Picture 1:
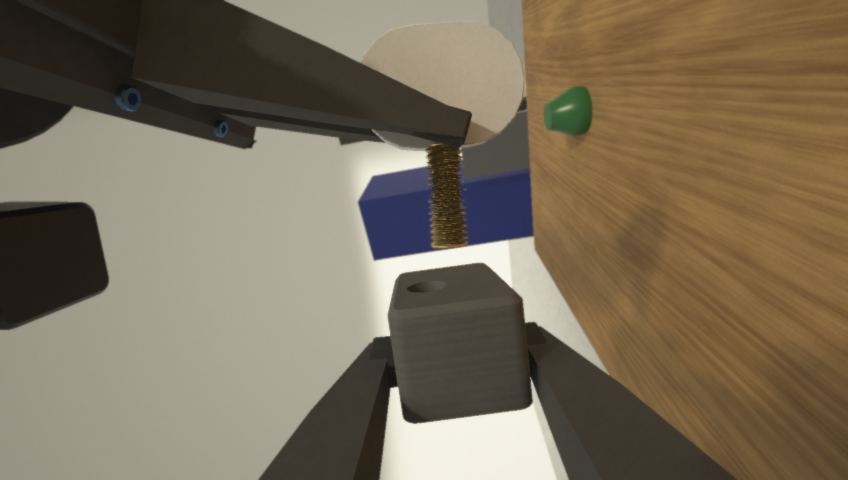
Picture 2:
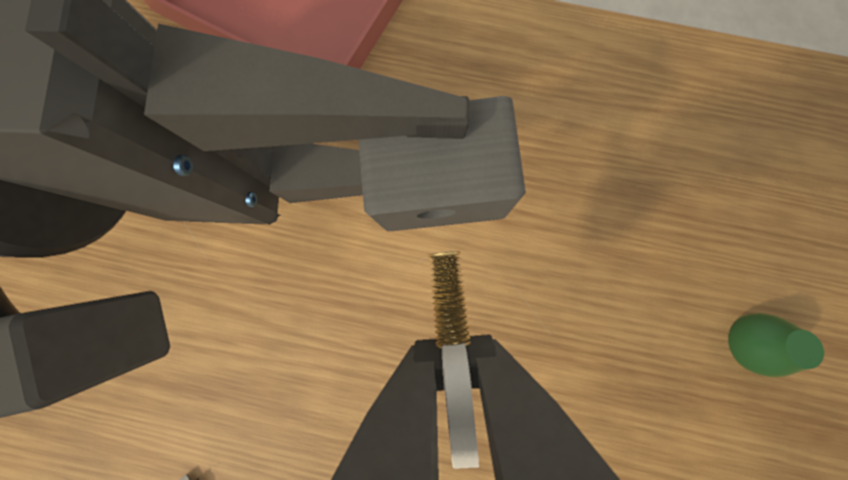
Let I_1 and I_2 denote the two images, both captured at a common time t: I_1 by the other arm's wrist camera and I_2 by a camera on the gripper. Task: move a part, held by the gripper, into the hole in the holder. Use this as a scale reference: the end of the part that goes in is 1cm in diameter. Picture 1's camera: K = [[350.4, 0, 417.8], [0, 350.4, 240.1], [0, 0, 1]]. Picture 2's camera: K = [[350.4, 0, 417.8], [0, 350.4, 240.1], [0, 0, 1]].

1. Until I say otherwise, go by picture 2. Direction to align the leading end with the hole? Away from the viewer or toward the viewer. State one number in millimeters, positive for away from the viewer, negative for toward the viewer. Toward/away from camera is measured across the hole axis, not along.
-7.5
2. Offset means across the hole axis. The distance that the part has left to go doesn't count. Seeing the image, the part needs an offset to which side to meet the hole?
The left
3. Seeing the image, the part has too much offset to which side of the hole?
The right
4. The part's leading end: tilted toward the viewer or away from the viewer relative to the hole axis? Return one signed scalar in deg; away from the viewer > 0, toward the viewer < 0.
-3.3
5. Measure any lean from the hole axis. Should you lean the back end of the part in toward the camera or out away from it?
toward
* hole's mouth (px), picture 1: [426, 286]
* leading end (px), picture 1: [449, 245]
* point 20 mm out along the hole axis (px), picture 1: [416, 211]
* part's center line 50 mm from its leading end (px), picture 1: [436, 44]
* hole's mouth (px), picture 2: [436, 214]
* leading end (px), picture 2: [444, 252]
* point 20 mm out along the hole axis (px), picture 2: [444, 288]
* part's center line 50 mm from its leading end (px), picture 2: [462, 433]
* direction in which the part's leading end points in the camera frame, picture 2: [-0.09, -0.99, 0.08]
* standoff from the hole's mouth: 9.9 mm
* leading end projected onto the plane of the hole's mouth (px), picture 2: [440, 219]
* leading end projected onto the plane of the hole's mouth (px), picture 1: [454, 281]
